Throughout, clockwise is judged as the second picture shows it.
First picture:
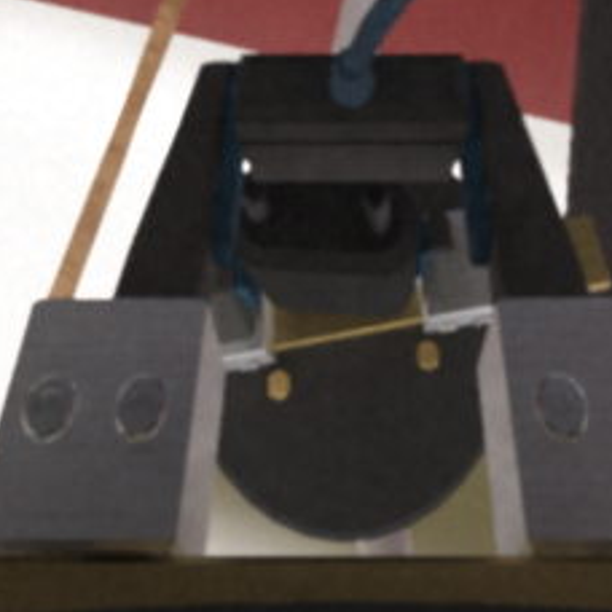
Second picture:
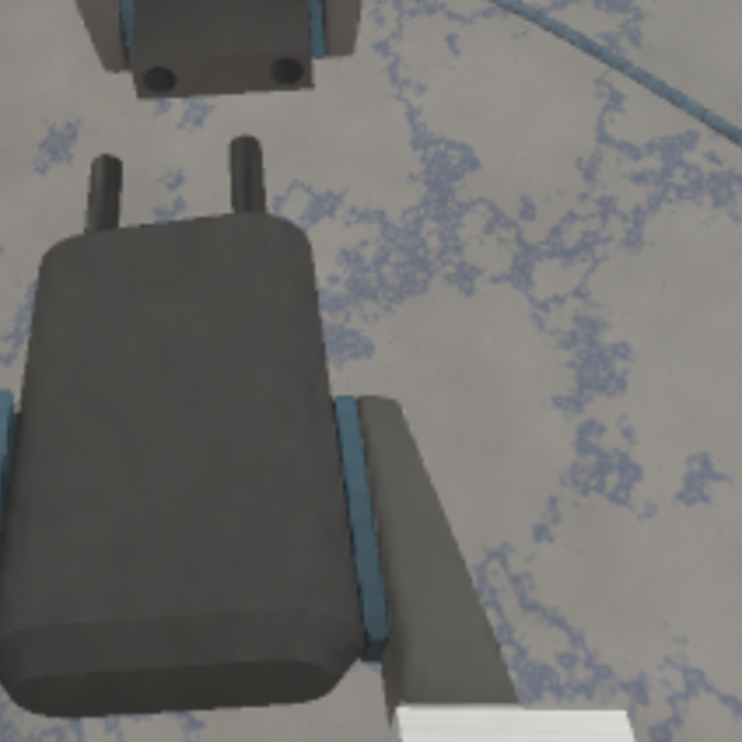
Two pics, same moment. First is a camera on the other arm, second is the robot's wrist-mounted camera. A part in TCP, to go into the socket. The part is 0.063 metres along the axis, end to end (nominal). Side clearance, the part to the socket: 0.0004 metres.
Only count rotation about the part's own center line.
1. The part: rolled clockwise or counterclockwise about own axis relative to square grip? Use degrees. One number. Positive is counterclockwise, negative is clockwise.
12

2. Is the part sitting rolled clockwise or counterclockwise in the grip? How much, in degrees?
Counterclockwise, 12°

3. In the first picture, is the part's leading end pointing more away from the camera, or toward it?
Toward
